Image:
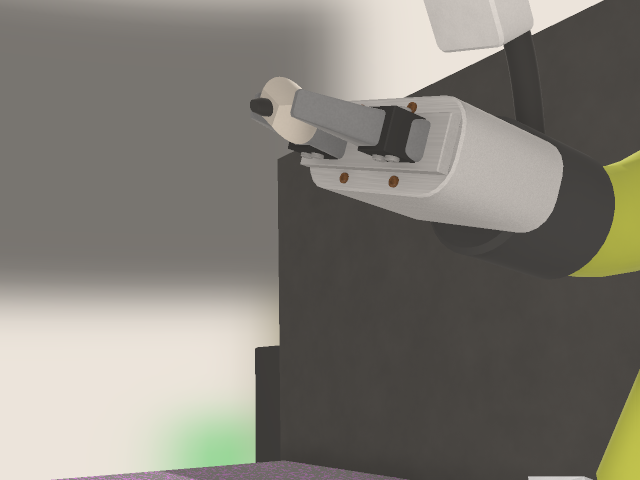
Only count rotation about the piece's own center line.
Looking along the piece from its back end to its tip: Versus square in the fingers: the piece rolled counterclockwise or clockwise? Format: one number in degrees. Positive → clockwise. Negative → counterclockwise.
-29.0
